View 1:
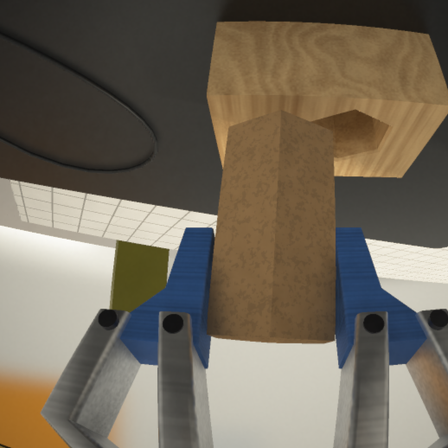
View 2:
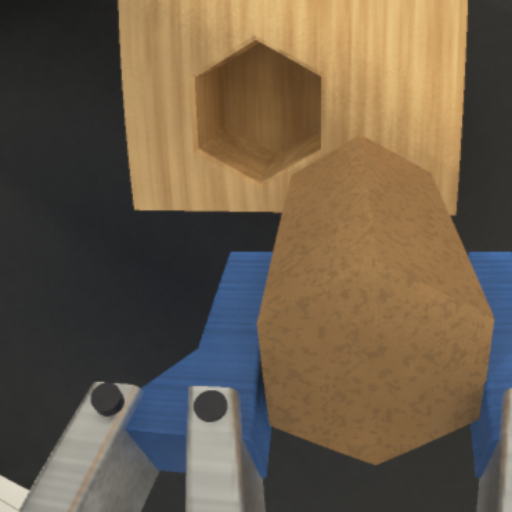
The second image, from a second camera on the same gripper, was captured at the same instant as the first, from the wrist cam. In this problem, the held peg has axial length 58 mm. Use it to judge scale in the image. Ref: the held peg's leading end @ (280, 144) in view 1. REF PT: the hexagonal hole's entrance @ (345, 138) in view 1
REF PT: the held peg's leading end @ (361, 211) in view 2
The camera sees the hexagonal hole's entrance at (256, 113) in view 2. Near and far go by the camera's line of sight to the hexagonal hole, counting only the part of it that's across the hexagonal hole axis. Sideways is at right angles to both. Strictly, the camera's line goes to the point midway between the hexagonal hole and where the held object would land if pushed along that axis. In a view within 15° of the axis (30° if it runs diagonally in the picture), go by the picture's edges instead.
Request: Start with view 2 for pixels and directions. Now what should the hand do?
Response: Tilt the held peg's tail end 3° to the left, pivoting on its tip. Move the held peg 30.6 mm to the left and 8.3 mm toward the viewer. Then guide it straight in.
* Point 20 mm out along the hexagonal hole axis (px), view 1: (349, 186)
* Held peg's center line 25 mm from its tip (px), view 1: (276, 220)
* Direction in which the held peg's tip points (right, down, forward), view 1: [0.05, -0.92, 0.40]
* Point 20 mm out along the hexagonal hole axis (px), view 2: (238, 132)
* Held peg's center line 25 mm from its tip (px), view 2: (366, 263)
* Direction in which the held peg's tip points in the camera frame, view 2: [-0.05, -0.39, 0.92]
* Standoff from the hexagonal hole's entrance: 14.8 mm
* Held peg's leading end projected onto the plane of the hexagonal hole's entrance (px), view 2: (362, 190)
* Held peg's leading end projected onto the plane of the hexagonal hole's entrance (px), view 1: (279, 106)

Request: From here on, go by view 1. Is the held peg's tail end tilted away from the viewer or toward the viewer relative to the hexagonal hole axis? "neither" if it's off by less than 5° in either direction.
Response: neither

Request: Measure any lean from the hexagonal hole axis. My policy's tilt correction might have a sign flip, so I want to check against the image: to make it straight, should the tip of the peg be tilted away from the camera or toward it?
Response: The tip should be tilted toward the camera.
